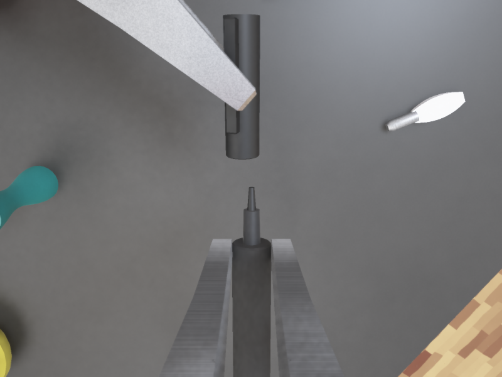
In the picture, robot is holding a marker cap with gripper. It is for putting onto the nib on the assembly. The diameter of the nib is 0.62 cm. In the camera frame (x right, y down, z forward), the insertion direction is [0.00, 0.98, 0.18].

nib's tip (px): [251, 187]
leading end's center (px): [242, 155]
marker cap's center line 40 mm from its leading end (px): [241, 29]
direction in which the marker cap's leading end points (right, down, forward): [0.00, 0.95, 0.32]
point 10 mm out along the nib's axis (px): [251, 158]
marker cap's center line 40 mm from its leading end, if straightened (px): [242, 31]
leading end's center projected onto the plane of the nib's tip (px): [242, 186]
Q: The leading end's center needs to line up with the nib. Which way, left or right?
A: right
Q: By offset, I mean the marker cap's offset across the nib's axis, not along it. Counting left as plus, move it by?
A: -3.1 mm
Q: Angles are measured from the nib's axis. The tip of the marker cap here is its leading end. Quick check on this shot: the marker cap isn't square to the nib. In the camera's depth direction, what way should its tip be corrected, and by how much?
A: Toward the camera, 8°
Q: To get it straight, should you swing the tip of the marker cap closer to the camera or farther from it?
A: closer
